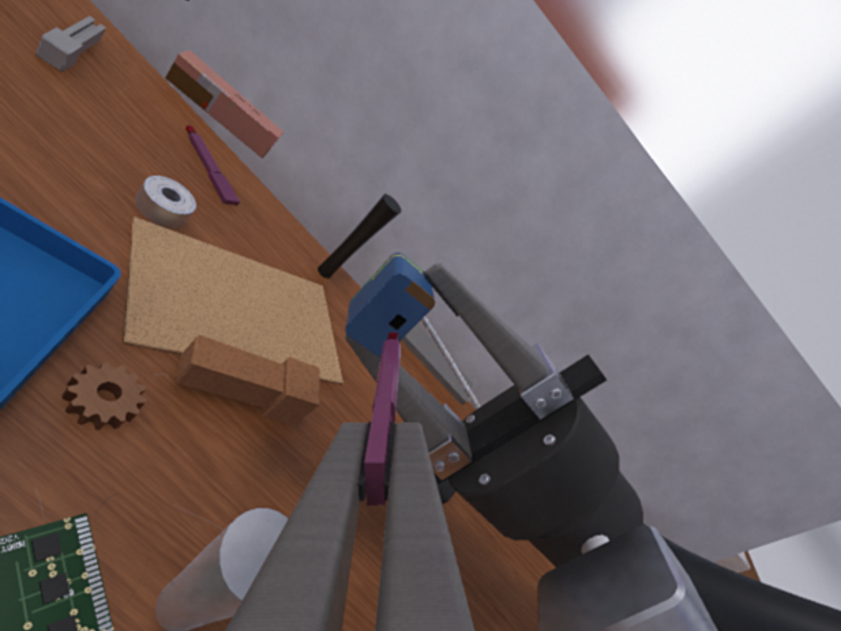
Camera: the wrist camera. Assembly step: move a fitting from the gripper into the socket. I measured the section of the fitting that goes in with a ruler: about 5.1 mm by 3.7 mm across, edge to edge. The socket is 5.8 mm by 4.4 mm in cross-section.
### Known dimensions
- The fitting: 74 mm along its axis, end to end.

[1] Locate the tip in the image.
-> [393, 338]

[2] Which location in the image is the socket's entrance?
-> [397, 322]

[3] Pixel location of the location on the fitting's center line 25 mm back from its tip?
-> [389, 372]

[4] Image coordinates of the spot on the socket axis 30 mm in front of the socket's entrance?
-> [400, 365]

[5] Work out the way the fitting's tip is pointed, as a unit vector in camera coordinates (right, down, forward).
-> [-0.03, -0.41, 0.91]

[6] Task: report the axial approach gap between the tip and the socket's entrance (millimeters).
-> 6.1 mm

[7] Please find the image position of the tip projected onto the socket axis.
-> [398, 329]

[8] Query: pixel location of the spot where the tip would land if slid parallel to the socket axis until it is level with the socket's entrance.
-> [392, 330]

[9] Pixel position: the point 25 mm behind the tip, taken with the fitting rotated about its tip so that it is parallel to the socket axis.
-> [395, 376]

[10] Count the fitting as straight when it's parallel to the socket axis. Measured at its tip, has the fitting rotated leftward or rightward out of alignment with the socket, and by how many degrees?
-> Rightward, 4°

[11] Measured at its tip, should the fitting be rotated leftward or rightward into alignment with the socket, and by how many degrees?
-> Leftward, 4°

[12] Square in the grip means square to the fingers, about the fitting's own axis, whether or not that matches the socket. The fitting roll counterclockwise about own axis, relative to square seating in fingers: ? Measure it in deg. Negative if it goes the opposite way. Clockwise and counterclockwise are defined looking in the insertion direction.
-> 0

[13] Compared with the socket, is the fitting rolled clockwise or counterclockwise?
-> Counterclockwise

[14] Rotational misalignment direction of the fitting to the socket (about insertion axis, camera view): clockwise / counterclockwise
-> counterclockwise

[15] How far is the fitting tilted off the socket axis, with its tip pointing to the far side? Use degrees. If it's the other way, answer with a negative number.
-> 4

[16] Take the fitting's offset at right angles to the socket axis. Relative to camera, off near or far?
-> Far

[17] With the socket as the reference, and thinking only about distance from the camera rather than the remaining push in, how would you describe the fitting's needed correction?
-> Closer to the camera

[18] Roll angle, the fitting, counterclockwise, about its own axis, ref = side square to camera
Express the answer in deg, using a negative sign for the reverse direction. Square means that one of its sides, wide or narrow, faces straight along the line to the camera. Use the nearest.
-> 7

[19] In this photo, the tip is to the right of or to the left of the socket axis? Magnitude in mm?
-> Left, 2.0 mm

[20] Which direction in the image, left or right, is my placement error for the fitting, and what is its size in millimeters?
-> Left, 2.0 mm
